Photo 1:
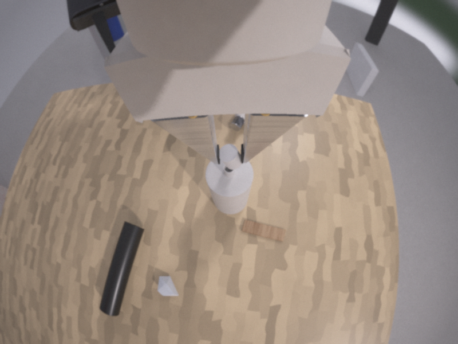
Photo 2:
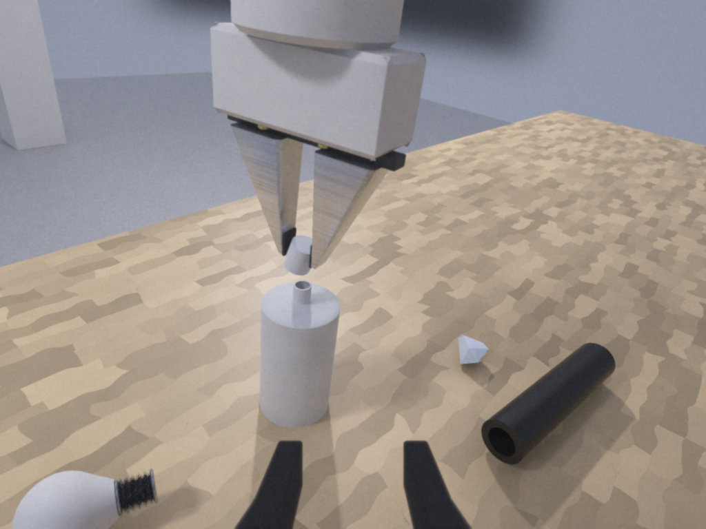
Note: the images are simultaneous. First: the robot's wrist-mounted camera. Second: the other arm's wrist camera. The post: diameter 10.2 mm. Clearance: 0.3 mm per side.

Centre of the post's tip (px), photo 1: [229, 167]
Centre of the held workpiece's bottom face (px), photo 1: [234, 161]
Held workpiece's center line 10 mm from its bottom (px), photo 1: [230, 156]
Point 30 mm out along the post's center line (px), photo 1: [228, 150]
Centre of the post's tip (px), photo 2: [302, 285]
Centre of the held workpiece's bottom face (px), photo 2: [296, 266]
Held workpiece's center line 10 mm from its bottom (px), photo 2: [302, 252]
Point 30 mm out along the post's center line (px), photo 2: [305, 237]
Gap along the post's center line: 0.0109 m
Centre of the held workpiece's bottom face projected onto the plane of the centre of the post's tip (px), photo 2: [295, 282]
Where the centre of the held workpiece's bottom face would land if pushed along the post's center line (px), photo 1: [234, 166]
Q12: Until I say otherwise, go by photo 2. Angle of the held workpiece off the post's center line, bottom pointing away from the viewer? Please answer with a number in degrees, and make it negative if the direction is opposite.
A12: +9.2
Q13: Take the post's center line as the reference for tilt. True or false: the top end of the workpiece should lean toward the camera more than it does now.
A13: False
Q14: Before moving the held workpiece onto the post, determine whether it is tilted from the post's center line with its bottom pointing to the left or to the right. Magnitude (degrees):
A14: Left, 14.7°
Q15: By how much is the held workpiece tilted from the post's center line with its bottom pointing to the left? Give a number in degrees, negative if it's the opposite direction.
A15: +14.7
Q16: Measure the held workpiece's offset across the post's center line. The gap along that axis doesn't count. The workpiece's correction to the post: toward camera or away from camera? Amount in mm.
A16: Toward camera, 2.0 mm.
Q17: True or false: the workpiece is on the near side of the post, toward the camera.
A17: False
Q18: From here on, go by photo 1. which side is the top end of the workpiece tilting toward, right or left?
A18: left
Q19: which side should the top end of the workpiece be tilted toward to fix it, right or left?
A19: right
